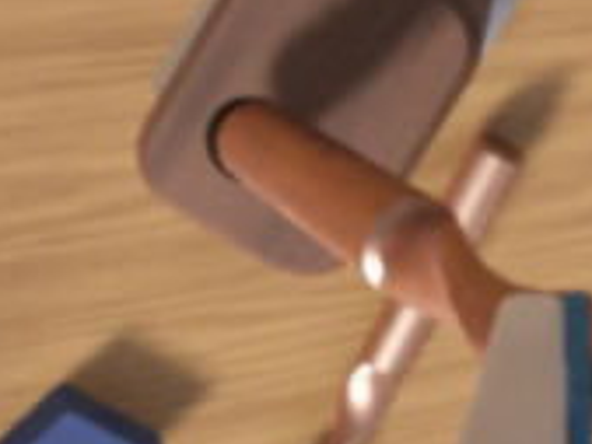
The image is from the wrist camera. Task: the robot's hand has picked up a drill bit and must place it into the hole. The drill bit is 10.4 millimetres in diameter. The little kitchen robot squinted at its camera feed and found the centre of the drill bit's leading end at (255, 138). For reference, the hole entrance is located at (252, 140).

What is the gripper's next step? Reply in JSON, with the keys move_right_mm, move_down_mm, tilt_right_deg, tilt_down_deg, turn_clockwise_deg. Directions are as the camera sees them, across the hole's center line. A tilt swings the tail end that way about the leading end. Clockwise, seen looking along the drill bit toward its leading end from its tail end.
{"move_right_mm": -1.2, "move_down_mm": 1.3, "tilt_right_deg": -30, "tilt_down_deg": 2, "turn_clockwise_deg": 0}
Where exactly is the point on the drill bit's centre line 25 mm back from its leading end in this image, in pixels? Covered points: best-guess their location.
(327, 188)
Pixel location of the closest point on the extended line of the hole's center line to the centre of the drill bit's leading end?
(246, 148)
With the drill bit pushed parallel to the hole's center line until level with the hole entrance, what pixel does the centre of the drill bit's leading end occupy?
(260, 130)
